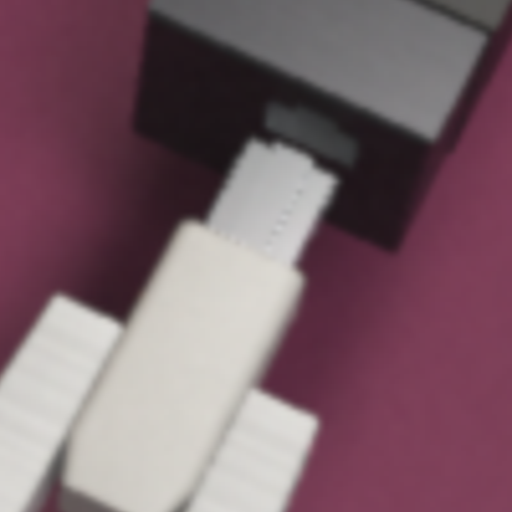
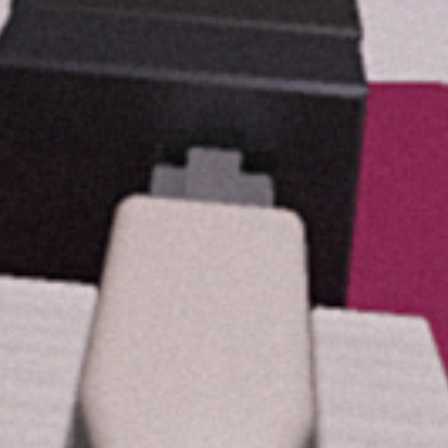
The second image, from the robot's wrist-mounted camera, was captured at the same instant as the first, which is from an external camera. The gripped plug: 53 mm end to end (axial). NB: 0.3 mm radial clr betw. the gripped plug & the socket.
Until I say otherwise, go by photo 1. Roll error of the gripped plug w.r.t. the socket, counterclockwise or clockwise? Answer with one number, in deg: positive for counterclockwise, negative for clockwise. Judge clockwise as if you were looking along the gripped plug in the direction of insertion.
0
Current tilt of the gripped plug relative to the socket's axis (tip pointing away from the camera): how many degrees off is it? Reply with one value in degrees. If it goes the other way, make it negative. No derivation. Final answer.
0
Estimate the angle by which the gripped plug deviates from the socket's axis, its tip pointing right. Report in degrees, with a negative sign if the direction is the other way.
0
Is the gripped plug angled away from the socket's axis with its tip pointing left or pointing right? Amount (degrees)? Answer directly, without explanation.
0 degrees
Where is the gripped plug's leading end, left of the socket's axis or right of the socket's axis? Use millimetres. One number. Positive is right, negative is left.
-0.2
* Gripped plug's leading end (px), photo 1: (291, 169)
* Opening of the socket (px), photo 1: (311, 134)
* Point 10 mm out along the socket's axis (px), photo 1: (278, 197)
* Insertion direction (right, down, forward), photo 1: [0.45, -0.80, 0.40]
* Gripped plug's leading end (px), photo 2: (210, 201)
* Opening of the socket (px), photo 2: (214, 180)
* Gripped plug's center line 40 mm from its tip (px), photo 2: (193, 426)
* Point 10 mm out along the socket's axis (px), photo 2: (210, 221)
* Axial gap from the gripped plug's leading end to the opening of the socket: 5.8 mm
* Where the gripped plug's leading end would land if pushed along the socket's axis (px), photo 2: (212, 177)
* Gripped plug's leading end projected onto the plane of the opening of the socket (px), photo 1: (310, 132)
